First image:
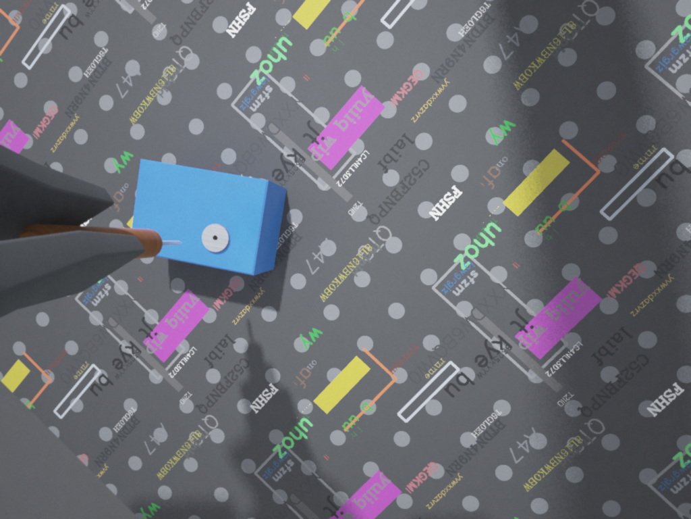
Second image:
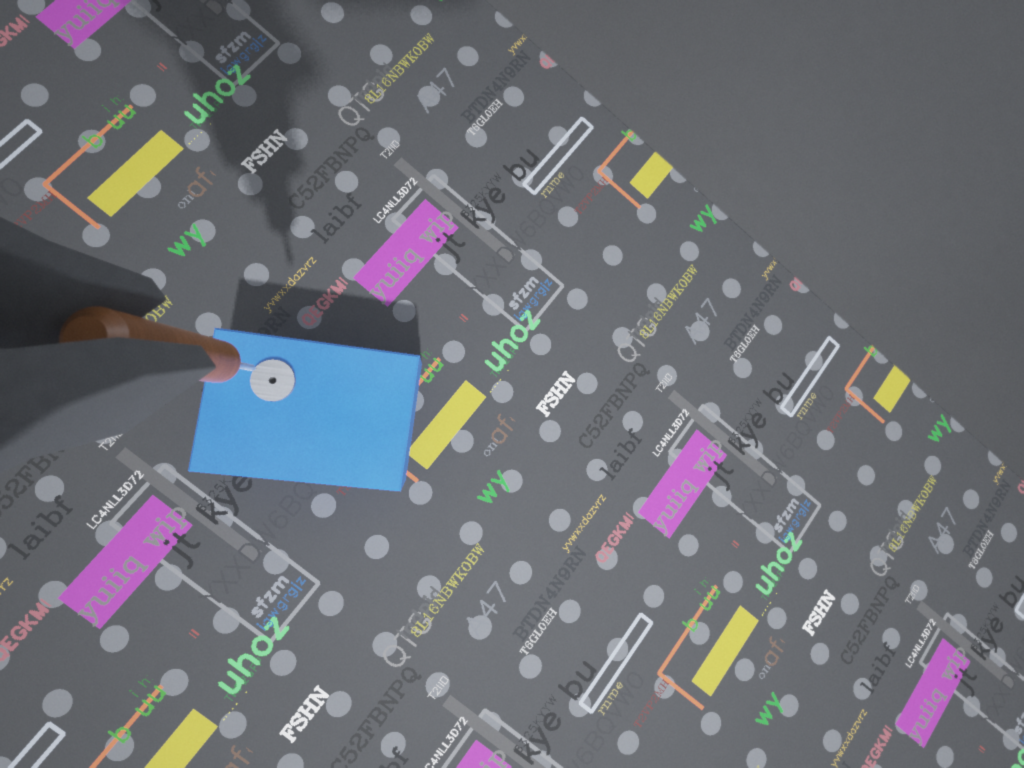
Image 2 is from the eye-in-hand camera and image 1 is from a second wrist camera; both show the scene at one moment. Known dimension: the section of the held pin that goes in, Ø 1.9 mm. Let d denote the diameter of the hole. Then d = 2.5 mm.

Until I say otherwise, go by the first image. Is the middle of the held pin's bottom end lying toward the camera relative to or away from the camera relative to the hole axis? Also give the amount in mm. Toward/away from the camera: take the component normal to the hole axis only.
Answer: 2.7 mm away
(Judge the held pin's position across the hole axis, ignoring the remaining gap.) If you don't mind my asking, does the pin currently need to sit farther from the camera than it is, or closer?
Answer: closer
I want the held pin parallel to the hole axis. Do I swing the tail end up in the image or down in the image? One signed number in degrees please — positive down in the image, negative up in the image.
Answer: +1
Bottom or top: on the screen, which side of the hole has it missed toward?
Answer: bottom
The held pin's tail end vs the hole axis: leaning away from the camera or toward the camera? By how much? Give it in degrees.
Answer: 3° toward
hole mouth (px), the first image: (215, 237)
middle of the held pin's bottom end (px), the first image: (181, 242)
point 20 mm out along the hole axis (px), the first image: (192, 238)
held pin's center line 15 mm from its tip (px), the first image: (160, 243)
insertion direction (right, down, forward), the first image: [0.10, -0.05, 0.99]
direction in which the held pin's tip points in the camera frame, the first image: [0.05, -0.04, 1.00]
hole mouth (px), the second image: (272, 380)
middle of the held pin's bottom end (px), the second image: (255, 368)
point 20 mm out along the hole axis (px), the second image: (250, 375)
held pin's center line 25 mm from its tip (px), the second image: (212, 360)
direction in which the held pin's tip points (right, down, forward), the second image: [-0.11, 0.07, 0.99]
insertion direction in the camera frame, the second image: [-0.16, 0.09, 0.98]
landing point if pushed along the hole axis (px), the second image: (280, 374)
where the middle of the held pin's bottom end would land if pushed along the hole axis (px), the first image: (210, 241)
